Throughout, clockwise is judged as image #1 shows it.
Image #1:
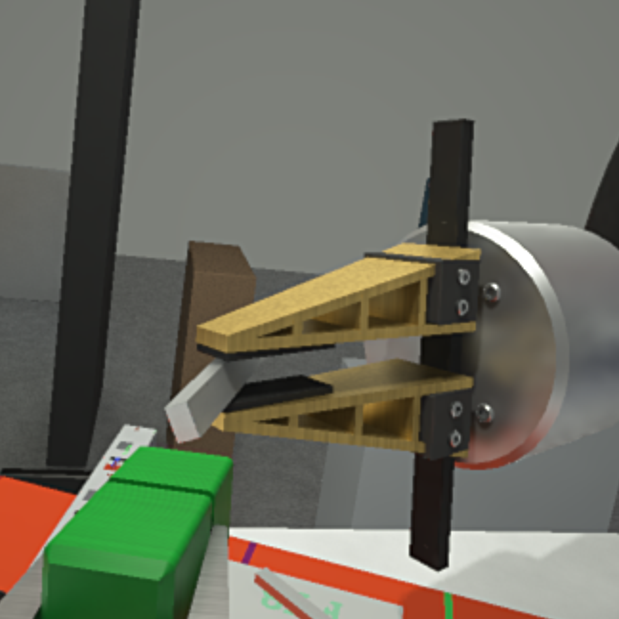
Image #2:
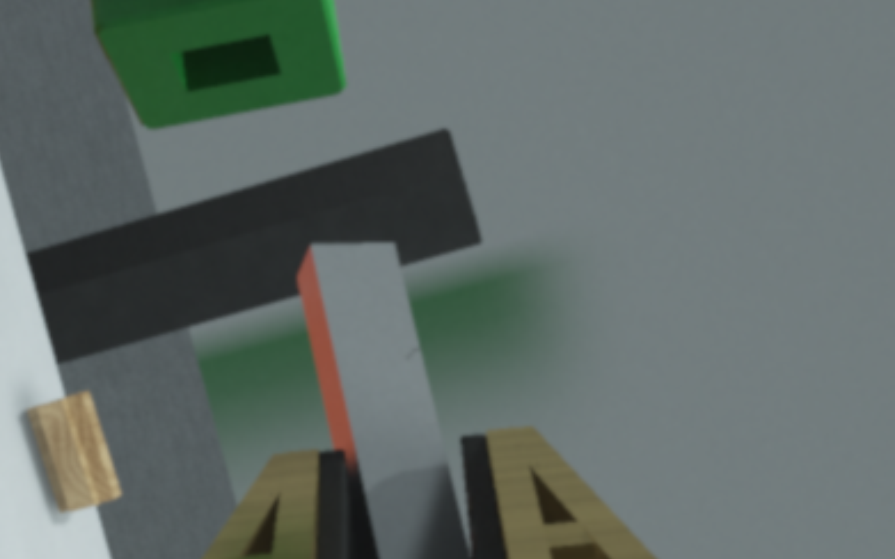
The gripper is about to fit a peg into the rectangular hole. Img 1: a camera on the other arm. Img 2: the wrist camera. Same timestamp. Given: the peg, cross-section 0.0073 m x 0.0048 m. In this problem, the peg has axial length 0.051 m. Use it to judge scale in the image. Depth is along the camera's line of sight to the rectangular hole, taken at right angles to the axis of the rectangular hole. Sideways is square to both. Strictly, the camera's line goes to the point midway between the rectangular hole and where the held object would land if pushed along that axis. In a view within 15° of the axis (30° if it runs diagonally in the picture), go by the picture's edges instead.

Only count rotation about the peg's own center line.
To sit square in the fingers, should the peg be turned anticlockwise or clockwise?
Clockwise
